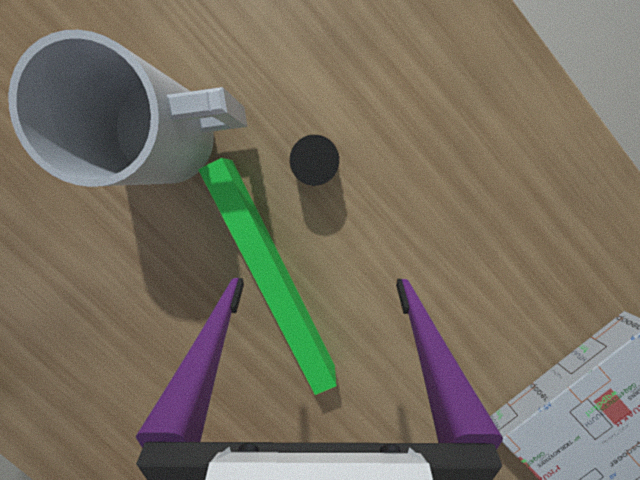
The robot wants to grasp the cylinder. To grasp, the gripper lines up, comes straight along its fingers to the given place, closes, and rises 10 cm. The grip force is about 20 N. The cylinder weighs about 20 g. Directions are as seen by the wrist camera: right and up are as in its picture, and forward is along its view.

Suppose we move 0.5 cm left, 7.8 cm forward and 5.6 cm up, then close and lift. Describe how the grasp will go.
It slips out as the fingers close.
